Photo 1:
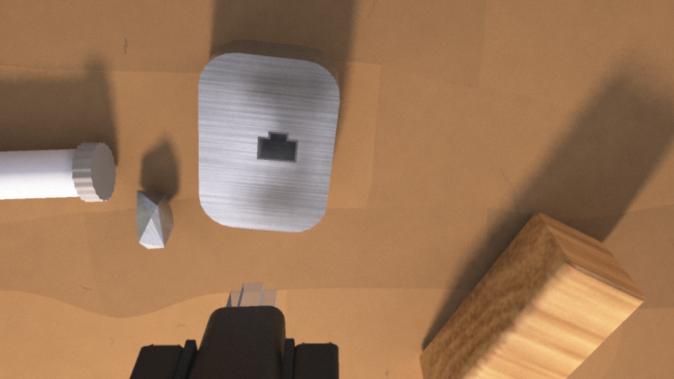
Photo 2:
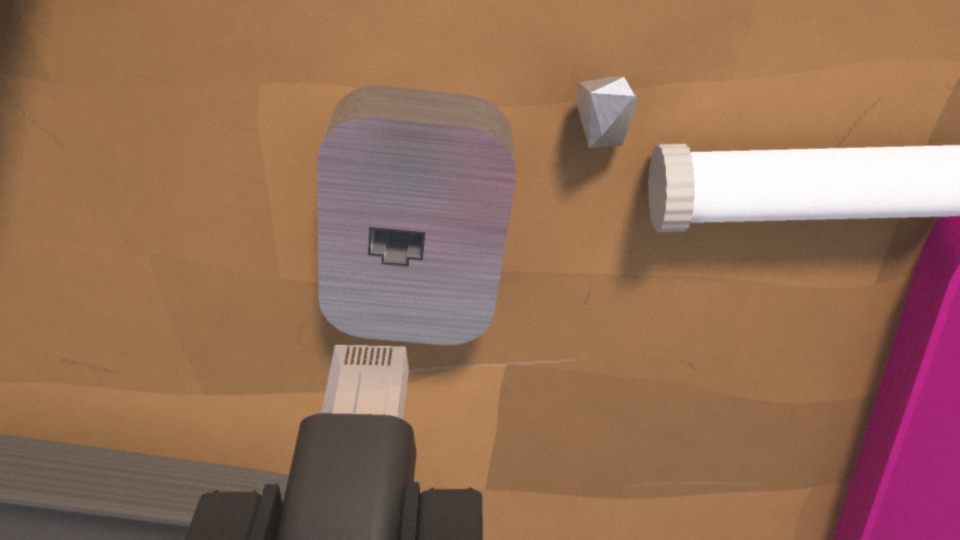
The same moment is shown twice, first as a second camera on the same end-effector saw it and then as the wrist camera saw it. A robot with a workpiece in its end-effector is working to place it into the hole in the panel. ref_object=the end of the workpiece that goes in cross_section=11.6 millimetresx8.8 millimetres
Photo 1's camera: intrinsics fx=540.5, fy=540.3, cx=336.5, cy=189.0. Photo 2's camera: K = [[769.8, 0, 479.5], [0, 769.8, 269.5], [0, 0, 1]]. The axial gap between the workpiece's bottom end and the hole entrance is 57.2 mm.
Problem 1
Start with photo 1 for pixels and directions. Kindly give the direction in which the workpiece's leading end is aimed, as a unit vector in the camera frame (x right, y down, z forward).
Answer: [-0.05, -0.28, 0.96]

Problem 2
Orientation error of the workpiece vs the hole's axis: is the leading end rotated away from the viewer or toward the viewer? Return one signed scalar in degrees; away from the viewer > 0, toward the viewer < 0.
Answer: 12

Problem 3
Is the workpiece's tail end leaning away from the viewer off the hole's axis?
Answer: No

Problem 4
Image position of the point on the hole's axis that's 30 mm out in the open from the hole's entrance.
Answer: (268, 193)

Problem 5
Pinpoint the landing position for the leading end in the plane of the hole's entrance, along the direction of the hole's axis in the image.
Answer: (273, 192)

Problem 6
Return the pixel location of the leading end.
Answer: (254, 301)

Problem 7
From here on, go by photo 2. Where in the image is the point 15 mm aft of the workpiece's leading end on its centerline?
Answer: (360, 436)

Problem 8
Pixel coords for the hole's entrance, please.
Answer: (396, 243)

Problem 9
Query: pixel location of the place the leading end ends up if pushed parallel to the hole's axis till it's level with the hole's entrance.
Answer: (400, 184)

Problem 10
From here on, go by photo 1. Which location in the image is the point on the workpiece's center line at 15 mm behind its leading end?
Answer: (248, 333)

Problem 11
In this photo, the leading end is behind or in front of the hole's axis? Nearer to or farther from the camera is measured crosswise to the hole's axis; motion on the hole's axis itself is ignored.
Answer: Behind

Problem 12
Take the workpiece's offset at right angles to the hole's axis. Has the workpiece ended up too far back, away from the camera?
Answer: Yes

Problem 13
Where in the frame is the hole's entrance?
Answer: (277, 149)

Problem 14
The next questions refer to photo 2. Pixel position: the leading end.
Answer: (372, 356)

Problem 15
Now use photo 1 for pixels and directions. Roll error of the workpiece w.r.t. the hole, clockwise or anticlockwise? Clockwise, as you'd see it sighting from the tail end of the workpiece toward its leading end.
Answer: Anticlockwise

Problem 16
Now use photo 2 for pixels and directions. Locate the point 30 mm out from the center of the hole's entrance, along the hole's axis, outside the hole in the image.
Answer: (383, 325)

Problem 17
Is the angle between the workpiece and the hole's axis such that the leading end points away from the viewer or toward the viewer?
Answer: Toward
